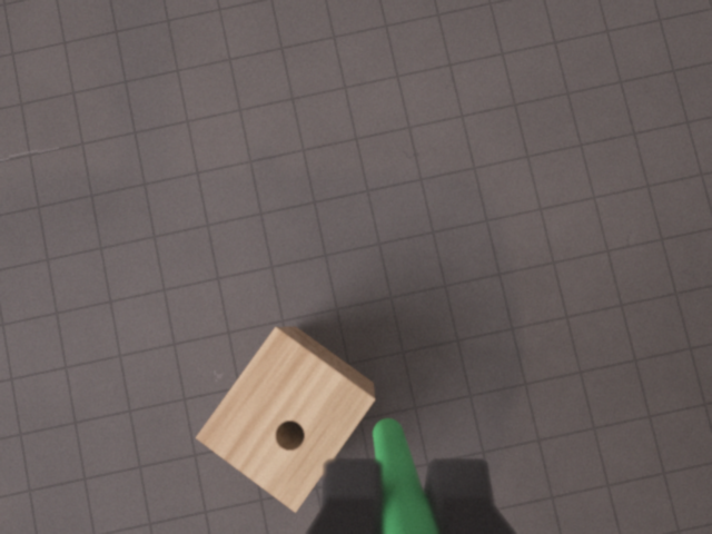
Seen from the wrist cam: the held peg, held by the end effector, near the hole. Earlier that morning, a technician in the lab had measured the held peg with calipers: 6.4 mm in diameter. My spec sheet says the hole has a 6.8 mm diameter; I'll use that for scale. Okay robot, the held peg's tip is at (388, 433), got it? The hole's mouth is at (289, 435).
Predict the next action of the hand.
Swing the held peg's tail end 3.1° up in the image, pivoting on its tip. Move the held peg 22 mm left and 2 mm down in the image. Then slide it straight in.
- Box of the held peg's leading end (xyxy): [373, 418, 403, 448]
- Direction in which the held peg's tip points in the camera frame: [0.00, 0.04, 1.00]
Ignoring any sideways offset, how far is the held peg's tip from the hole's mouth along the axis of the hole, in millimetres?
Unclear from nearly end-on: about 2 to 18 mm. A look from the side would help.
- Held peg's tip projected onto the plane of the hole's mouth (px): (386, 426)
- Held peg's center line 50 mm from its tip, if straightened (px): (400, 497)
